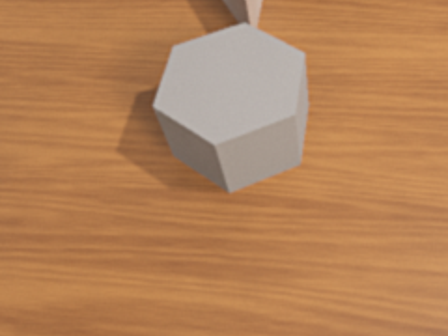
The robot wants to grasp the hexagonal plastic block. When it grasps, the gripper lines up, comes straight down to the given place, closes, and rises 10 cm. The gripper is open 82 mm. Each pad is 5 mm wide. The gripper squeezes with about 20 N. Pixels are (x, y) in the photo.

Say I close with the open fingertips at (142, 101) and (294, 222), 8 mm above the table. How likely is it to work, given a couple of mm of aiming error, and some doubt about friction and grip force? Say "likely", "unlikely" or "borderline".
borderline
